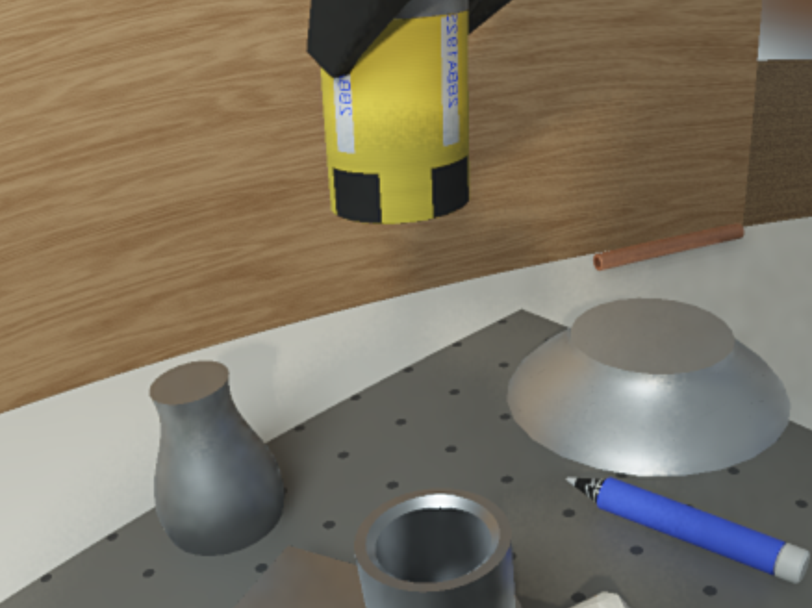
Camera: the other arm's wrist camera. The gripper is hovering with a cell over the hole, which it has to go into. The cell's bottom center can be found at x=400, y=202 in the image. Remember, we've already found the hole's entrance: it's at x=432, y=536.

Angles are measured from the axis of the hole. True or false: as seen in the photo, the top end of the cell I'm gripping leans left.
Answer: False

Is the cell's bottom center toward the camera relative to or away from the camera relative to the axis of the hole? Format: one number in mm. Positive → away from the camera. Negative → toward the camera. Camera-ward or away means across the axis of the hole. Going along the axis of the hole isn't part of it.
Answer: 0.2
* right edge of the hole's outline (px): x=490, y=529
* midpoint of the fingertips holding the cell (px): x=389, y=45
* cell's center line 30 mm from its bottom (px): x=393, y=46
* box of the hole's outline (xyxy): [374, 500, 491, 576]
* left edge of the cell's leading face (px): x=331, y=208
